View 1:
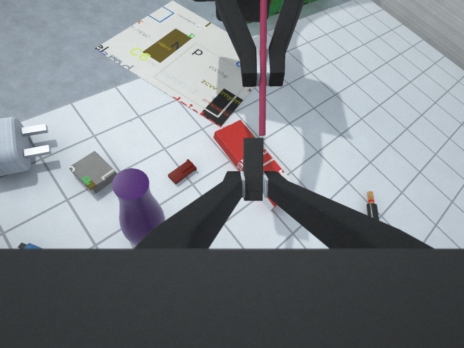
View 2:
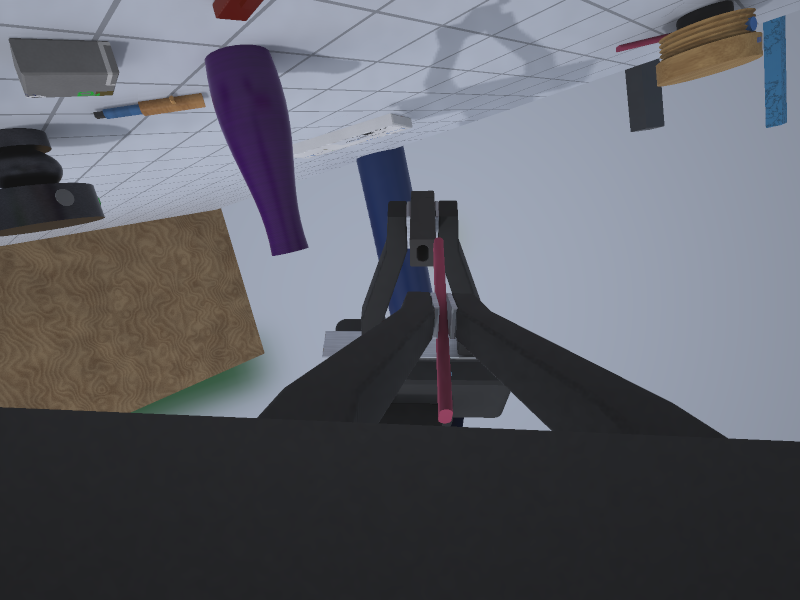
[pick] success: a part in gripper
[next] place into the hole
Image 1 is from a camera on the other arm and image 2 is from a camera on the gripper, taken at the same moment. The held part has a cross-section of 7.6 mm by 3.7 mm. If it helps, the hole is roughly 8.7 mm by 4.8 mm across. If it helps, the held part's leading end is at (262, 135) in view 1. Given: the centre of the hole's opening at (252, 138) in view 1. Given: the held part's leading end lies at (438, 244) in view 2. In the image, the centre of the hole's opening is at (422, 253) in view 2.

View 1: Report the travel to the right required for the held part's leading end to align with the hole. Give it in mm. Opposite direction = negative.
-5.4
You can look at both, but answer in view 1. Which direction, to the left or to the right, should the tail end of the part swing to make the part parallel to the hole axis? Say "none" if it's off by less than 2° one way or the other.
none
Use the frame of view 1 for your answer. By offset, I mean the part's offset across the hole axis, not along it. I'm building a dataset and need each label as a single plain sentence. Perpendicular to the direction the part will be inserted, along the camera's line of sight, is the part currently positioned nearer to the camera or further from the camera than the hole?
It is positioned further from the camera.
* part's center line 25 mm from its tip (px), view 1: (262, 92)
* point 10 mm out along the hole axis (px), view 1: (253, 120)
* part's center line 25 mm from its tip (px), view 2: (440, 288)
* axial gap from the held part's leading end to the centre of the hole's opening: 2.1 mm
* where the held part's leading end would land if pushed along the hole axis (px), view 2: (438, 241)
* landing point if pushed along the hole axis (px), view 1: (262, 138)
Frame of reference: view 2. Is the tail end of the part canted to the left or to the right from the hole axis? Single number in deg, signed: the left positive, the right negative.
0
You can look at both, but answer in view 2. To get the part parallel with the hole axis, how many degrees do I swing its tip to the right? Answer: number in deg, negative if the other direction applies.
0
